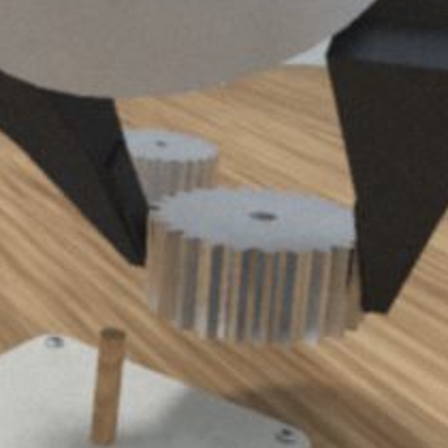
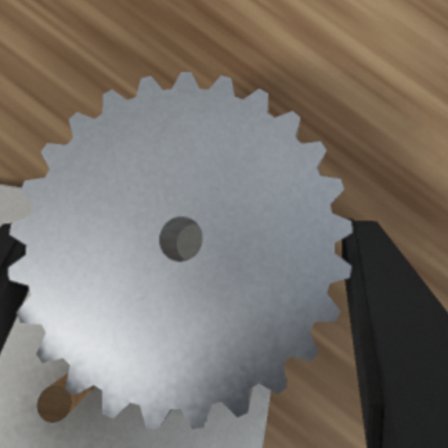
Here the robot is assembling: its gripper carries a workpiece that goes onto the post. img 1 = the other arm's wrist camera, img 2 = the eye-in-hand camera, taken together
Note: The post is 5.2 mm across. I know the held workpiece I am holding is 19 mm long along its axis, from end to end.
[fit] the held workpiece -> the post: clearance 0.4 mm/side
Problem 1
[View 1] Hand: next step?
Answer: Swing the workpiece's tail end 3 degrees to the right, pivoting on its leading end. Shift the workpiece 27 mm to the left and 15 mm toward the viewer. Then slide it straight on.
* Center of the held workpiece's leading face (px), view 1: (255, 301)
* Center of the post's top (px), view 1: (113, 333)
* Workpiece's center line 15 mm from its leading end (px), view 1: (261, 233)
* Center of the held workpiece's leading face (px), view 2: (195, 243)
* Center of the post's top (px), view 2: (54, 403)
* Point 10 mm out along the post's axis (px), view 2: (38, 417)
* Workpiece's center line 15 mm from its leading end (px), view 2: (184, 239)
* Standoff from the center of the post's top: 4 mm
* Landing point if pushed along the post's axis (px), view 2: (196, 243)
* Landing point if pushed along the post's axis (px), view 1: (252, 319)

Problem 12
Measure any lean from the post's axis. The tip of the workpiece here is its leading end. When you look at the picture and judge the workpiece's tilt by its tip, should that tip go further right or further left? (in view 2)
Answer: The tip should go further left.

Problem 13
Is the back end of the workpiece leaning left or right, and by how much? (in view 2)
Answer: Left, 4°
